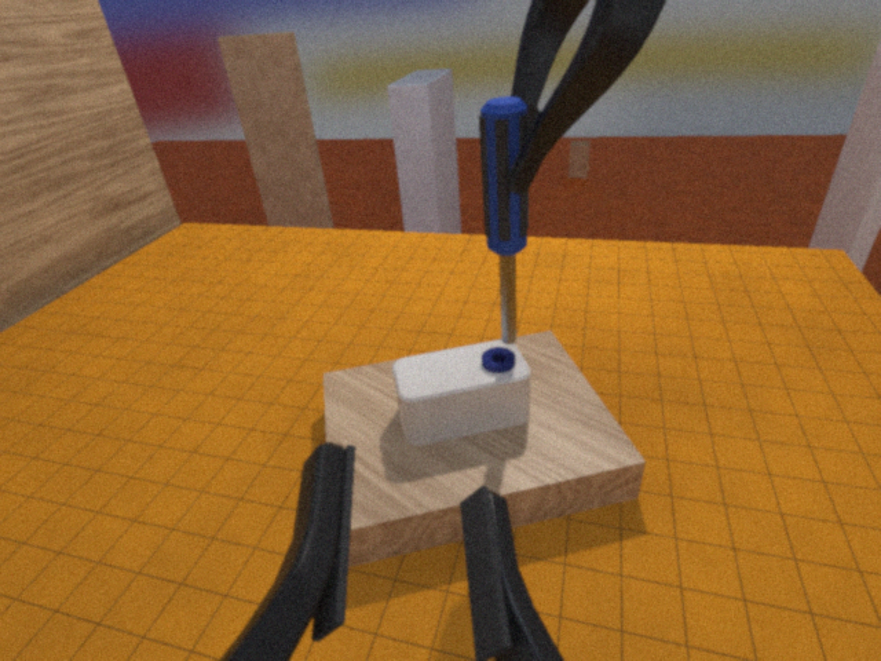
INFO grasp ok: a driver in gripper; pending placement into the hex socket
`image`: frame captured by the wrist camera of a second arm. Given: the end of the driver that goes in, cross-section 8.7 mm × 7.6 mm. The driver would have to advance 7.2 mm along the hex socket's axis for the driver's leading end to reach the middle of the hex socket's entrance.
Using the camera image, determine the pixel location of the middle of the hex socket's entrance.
(498, 357)
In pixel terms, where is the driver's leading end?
(509, 340)
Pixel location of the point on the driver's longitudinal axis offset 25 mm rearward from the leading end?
(508, 304)
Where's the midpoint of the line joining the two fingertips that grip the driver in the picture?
(504, 181)
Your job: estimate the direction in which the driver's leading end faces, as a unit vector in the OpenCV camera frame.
[0.10, 0.81, 0.58]
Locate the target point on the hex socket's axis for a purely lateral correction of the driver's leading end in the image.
(498, 346)
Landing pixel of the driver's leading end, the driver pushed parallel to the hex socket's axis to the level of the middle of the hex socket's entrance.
(509, 351)
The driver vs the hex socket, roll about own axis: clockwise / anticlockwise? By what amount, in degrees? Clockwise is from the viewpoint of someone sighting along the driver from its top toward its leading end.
Can't tell exactly from this view: probably between 21° clockwise and 14° anticlockwise. A closer look or another angle would help.
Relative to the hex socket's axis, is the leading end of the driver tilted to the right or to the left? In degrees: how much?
1° right
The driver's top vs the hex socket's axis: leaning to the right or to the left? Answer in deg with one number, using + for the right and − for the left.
-1
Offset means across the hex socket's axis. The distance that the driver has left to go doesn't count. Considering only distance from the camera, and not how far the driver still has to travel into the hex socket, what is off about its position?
It is too far from the camera
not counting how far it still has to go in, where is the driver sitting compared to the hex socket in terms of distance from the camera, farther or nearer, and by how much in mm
farther, 5.6 mm
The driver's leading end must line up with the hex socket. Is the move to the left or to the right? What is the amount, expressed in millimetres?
6.3 mm left
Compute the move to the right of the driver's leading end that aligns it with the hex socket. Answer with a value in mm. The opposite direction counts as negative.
-6.3
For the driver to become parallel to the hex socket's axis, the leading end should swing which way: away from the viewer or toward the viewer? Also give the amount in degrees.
2° toward
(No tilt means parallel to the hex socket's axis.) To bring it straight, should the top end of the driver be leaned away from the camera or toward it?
Lean it 2 degrees away from the camera.
